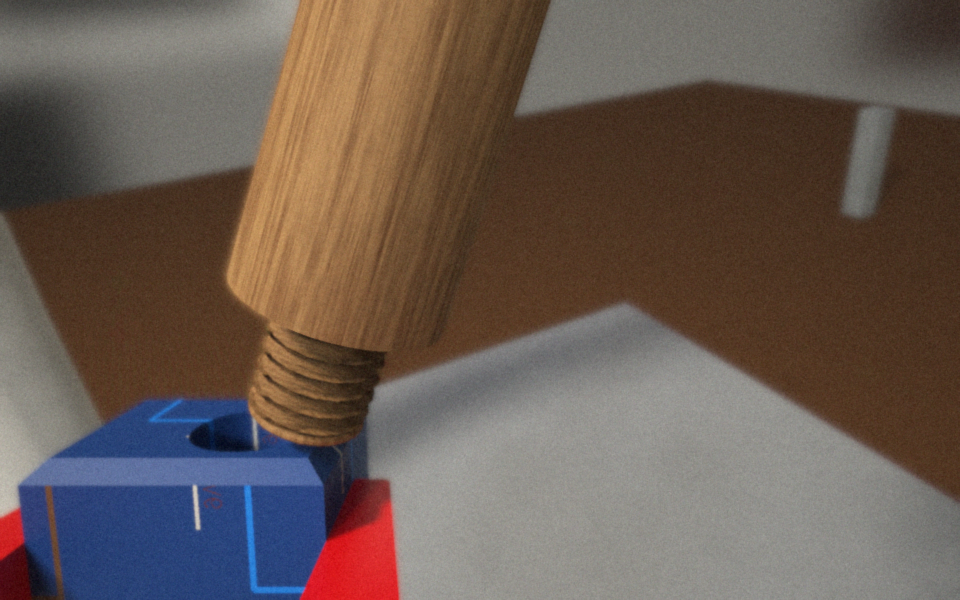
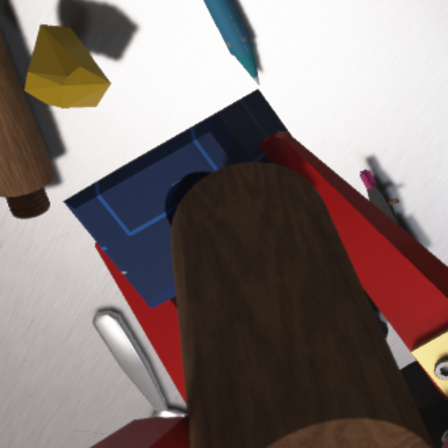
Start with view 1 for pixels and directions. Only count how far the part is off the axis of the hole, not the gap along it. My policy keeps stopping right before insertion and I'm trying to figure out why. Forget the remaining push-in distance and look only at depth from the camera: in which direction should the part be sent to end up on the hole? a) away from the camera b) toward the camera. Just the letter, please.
a
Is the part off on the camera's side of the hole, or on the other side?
the camera's side
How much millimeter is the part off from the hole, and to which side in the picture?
7 mm to the right
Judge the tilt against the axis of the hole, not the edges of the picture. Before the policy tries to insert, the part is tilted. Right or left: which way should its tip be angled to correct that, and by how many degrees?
Right, 16 degrees
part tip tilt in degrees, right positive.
-16
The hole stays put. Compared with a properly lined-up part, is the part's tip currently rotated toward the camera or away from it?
The tip is rotated 15° away from the camera.
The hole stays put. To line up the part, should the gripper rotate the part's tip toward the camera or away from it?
Rotate the tip 15° toward the camera.
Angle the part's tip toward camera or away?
toward
